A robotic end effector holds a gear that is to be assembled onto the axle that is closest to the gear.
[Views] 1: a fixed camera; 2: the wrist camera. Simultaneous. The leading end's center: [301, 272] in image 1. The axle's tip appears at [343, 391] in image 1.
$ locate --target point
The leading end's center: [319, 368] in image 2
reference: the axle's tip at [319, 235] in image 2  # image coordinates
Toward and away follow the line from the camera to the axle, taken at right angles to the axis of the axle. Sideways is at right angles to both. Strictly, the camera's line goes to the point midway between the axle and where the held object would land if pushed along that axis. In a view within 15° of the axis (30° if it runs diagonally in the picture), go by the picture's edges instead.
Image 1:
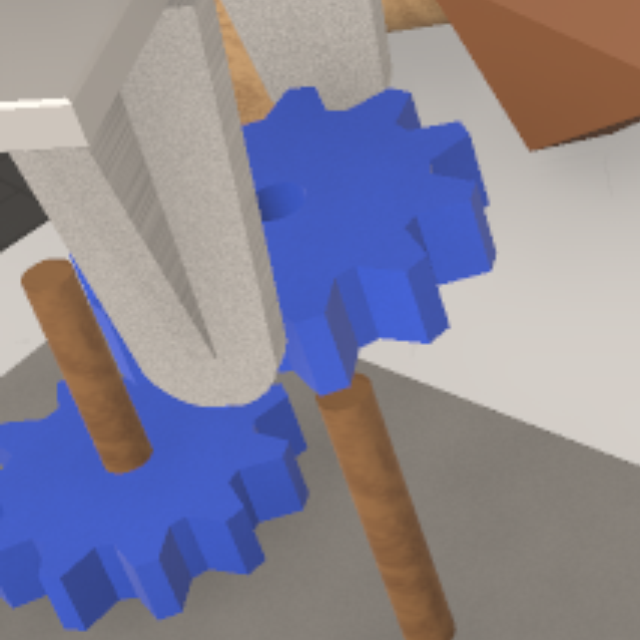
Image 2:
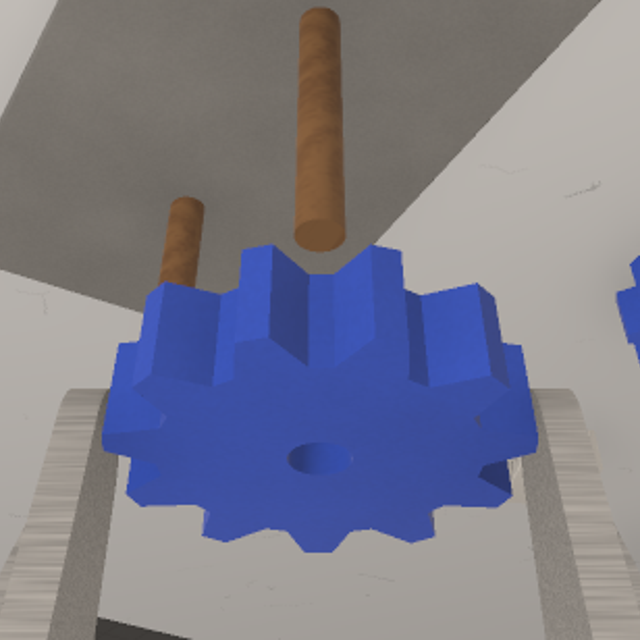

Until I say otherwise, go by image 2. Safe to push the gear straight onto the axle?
Yes. It's lined up and straight, so guide it straight on.
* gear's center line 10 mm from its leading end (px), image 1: [280, 213]
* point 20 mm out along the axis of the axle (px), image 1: [304, 281]
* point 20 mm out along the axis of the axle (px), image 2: [319, 357]
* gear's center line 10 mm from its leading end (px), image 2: [319, 442]
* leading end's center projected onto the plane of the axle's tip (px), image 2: [319, 236]
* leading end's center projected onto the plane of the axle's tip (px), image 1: [344, 391]
